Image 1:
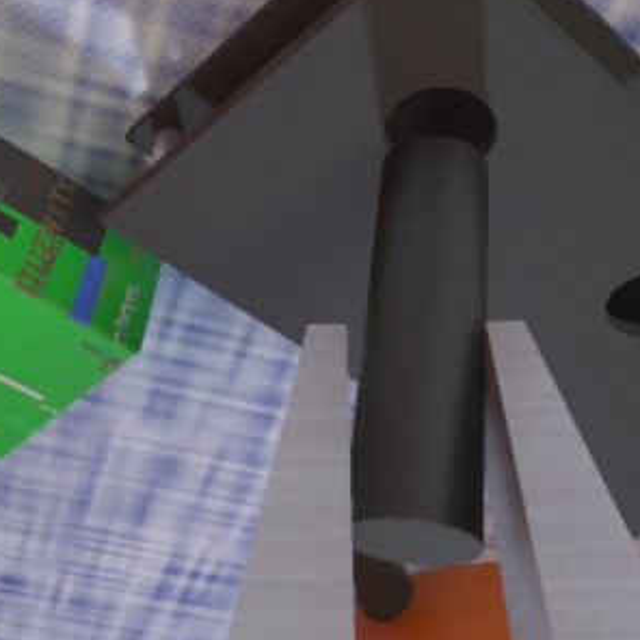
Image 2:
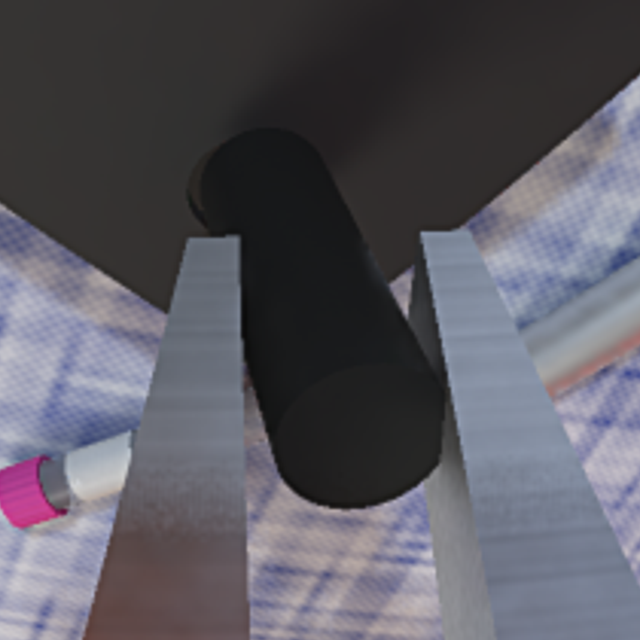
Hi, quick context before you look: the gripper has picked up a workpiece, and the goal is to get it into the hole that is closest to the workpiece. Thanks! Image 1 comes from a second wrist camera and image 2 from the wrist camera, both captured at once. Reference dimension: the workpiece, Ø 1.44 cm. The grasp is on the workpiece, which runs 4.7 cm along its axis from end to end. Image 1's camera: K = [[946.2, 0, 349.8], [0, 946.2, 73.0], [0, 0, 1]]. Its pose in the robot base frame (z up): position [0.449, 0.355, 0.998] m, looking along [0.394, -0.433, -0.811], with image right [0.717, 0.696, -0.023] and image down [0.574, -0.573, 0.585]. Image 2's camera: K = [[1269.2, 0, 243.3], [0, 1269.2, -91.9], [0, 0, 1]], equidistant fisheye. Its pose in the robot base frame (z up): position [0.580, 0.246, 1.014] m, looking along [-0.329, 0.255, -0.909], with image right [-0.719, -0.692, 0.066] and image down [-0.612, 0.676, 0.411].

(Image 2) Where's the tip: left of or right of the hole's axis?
Right
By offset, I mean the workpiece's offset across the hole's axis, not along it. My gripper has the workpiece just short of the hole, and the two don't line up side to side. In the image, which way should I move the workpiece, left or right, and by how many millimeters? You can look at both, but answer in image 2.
Left, 1.1 mm
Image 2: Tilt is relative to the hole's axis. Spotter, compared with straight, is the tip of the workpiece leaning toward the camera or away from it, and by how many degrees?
Away from the camera, 11°
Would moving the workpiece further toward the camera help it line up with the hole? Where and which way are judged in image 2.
No
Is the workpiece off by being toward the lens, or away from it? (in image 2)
Toward the lens, 3.2 mm.
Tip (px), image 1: (435, 169)
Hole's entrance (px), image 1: (440, 132)
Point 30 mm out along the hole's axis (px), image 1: (455, 305)
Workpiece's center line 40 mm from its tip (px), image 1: (416, 470)
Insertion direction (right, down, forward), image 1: [0.02, -0.58, 0.81]
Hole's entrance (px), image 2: (254, 190)
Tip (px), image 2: (263, 187)
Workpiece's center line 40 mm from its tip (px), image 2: (344, 388)
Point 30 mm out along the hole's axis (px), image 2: (277, 376)
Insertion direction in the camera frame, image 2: [-0.07, -0.41, 0.91]
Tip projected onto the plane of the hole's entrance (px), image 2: (261, 166)
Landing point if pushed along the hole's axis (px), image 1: (433, 150)
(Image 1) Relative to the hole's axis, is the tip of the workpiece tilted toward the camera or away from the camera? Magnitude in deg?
Toward, 11 deg
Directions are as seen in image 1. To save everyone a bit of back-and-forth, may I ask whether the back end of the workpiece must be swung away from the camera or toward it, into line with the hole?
Toward
